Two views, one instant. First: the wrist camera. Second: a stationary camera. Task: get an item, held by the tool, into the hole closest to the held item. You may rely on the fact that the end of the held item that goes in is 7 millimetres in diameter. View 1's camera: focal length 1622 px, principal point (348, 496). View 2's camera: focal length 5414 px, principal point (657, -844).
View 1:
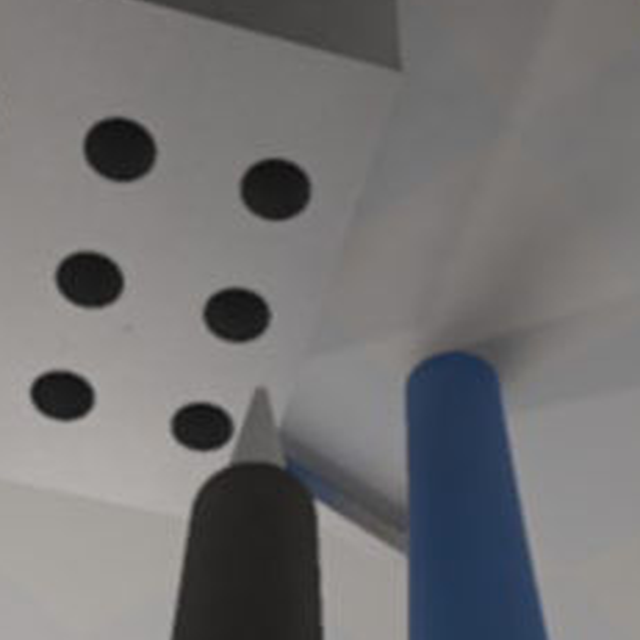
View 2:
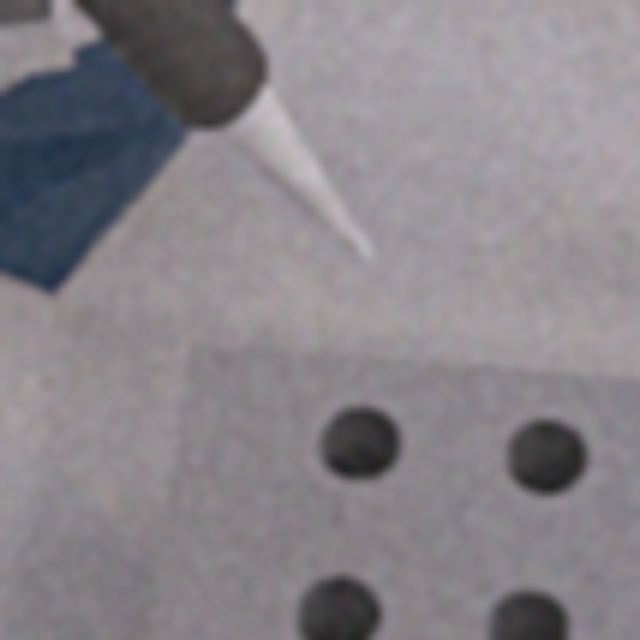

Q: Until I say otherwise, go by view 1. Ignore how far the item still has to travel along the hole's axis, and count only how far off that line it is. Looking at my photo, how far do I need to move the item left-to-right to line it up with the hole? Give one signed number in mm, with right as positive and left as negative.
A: +0.6 mm
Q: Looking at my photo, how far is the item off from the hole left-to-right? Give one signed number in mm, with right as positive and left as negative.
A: -0.6 mm
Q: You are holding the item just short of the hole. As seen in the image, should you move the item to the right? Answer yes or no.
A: Yes
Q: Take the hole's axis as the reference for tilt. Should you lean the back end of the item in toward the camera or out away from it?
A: away
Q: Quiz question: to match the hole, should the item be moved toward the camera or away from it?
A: Toward it
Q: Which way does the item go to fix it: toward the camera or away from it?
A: Toward the camera, 1.6 mm.
